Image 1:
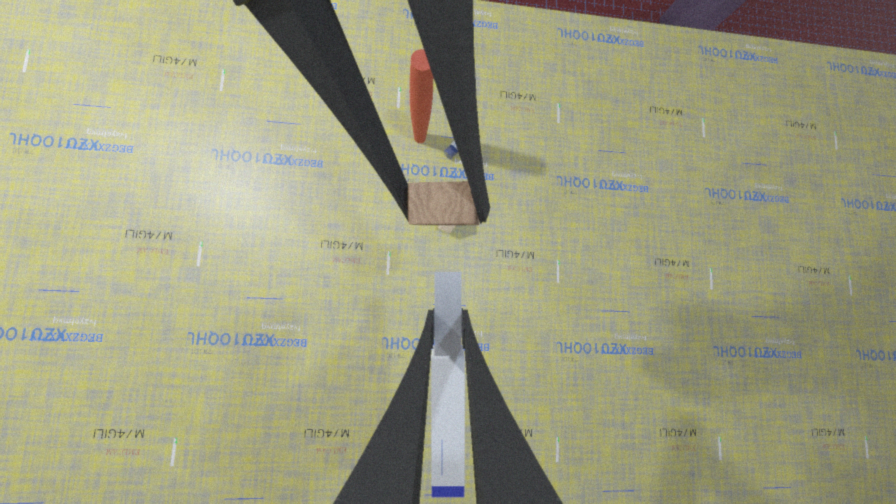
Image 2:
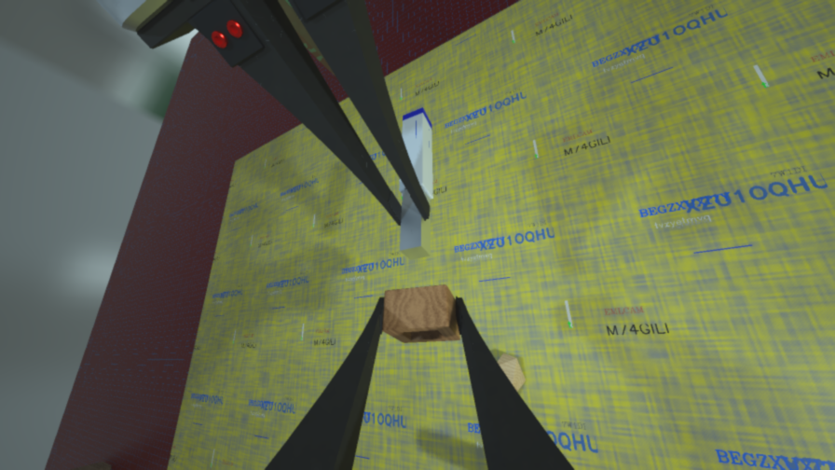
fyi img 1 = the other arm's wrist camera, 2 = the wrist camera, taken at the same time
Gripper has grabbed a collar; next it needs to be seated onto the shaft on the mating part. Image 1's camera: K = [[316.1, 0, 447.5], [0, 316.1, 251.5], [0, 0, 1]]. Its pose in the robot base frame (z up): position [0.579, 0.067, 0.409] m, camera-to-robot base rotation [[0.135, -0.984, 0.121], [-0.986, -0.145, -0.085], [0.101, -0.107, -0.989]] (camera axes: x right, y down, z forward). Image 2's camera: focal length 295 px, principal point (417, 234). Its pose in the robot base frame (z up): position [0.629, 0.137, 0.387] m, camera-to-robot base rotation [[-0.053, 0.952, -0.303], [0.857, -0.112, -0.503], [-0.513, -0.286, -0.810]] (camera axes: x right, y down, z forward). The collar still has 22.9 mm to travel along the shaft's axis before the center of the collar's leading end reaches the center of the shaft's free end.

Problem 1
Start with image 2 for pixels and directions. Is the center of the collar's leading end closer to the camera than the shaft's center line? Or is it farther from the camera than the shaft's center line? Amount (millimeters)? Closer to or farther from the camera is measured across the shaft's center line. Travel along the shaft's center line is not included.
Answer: farther, 7.8 mm
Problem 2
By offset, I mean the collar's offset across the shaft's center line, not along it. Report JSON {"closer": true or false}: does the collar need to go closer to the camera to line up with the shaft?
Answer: {"closer": true}
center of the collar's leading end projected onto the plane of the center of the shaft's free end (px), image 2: (423, 259)
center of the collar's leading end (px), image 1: (446, 225)
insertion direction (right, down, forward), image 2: [0.01, -0.86, 0.51]
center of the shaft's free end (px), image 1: (447, 270)
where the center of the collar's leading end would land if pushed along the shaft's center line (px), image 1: (446, 268)
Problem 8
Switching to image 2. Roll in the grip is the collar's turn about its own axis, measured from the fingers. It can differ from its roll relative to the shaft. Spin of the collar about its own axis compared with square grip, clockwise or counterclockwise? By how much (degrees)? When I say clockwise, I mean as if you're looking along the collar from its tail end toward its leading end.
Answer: counterclockwise, 17°
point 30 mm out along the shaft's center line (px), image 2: (414, 306)
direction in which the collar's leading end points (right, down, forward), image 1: [0.00, 1.00, 0.06]
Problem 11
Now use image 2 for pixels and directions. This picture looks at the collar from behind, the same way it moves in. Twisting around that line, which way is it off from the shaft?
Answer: Clockwise.
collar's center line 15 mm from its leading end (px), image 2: (423, 325)
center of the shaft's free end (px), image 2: (415, 253)
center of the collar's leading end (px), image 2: (423, 297)
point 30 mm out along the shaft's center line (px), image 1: (447, 210)
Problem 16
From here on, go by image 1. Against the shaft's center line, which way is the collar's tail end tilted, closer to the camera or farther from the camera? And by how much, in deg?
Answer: 0°
